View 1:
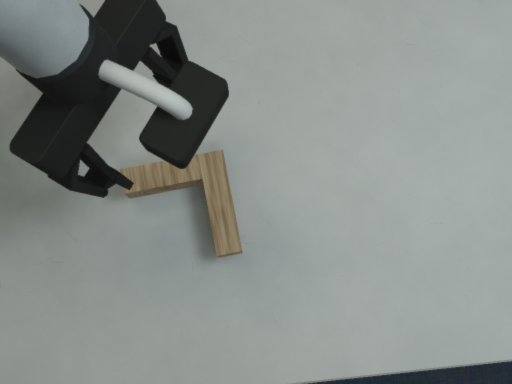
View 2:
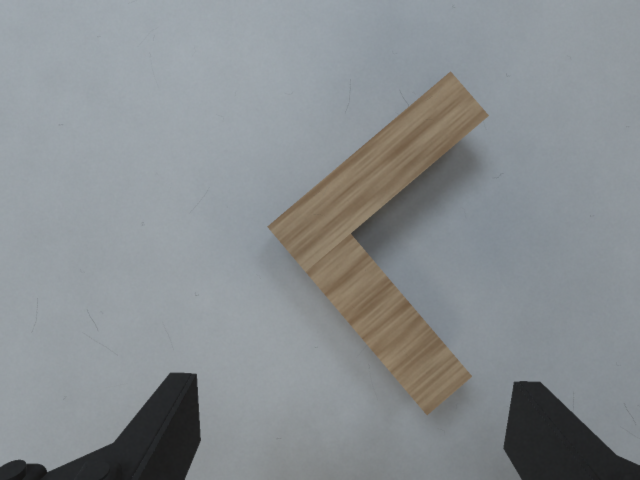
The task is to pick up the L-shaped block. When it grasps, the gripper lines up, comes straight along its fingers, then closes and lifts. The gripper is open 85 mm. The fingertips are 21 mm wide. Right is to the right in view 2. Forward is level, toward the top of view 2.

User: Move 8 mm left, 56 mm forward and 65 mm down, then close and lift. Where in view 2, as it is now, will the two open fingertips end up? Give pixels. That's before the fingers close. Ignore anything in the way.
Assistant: (226, 220) and (417, 225)

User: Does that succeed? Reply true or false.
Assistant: true
